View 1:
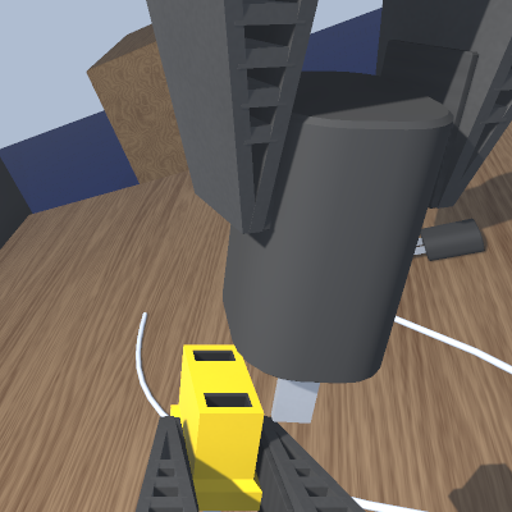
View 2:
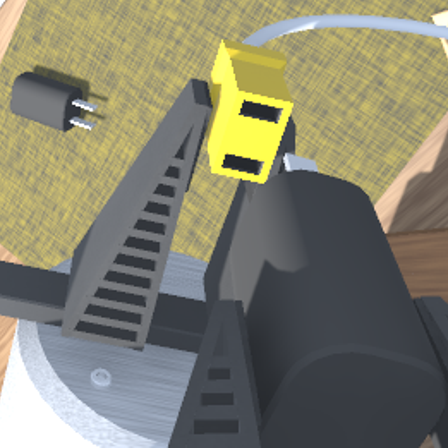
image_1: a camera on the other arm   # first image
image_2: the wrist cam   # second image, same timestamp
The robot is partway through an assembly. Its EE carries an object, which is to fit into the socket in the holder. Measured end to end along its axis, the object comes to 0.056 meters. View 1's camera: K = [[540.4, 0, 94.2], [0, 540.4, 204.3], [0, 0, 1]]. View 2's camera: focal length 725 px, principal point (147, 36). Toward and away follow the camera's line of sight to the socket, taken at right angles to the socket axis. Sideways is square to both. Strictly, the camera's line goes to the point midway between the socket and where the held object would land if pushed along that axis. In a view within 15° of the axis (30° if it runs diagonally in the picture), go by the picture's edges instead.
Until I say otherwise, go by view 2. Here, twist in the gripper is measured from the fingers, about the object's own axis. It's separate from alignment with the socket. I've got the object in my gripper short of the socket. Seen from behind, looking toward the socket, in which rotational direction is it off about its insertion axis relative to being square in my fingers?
Clockwise

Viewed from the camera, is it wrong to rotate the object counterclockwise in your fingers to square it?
No

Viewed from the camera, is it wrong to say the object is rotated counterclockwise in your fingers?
Yes

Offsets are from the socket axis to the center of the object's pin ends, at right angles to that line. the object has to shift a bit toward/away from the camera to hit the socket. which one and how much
toward, 11 mm

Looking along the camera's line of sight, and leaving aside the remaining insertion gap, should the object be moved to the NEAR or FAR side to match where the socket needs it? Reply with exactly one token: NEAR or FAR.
NEAR

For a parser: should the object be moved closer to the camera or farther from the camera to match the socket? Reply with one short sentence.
It should be moved closer to the camera.

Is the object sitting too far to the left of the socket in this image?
No

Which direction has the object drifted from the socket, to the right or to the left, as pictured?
It has drifted to the right.

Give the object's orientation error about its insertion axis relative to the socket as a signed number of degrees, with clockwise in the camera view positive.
4°

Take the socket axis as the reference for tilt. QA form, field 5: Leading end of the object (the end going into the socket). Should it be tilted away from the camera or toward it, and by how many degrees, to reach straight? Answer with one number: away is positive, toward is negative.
2°

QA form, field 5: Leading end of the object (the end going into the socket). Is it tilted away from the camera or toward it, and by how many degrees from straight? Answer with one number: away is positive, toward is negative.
-2°

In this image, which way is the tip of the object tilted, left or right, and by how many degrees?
Right, 2 degrees

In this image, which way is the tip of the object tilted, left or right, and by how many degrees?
Right, 2 degrees

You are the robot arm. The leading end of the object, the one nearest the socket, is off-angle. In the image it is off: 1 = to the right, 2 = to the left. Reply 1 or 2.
1
